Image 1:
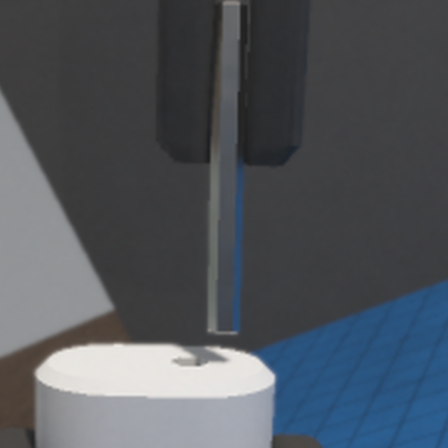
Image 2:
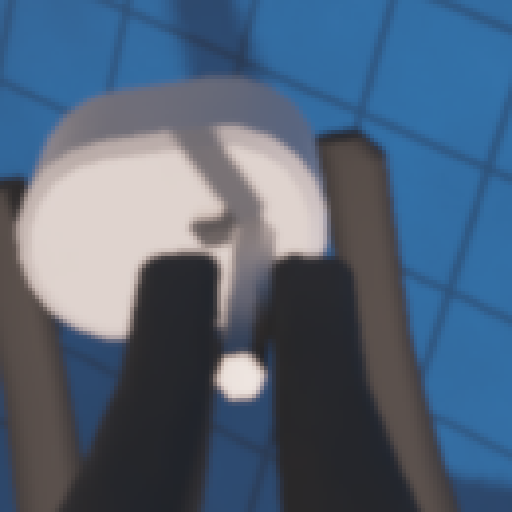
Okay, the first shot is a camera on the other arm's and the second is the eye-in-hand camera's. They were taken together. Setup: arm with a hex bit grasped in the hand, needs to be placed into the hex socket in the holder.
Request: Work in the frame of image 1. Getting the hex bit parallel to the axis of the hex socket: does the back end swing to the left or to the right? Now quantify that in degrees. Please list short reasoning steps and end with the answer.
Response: Tip at (223, 332)
30 mm back along its center line: (230, 11)
If it were straight, that would be at (235, 10)
The difference has a component of 5.0 px to the left
At about 10.93 px/mm, that's 5.0 / 10.93 = 0.5 mm
Its back end leans asin(0.5 / 30) = 1° that way, so its tip points to the right
So: 1° right

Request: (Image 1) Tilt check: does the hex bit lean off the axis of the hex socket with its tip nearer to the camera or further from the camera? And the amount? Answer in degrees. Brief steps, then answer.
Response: If it were straight, the hex bit would be seen about 77° from end-on
It's seen about 81° from end-on
Its back end leans 81 - 77 = 4° further from the camera, so its tip points nearer to the camera
So: 4° nearer

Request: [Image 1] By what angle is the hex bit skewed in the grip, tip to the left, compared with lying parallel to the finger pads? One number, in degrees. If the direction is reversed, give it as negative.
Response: -2
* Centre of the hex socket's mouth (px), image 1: (189, 361)
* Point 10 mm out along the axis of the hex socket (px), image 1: (192, 261)
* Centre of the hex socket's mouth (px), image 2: (213, 226)
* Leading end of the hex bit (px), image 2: (255, 234)
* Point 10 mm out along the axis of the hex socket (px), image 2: (209, 272)
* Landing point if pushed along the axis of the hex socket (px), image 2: (255, 221)
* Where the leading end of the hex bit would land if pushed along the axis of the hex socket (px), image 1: (222, 362)
